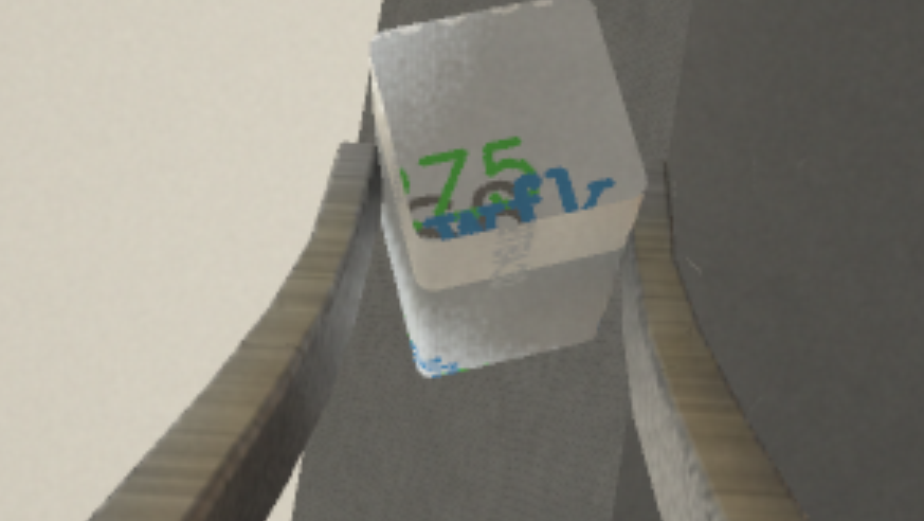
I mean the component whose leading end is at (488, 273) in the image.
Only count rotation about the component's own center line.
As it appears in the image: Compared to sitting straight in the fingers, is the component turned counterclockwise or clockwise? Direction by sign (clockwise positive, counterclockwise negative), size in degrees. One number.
-18

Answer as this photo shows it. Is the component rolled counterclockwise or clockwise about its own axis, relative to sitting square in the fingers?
counterclockwise

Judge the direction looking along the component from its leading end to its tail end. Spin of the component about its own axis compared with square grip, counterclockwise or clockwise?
clockwise

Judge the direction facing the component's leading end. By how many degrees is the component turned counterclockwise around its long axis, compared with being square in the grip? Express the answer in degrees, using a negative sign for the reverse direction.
-18
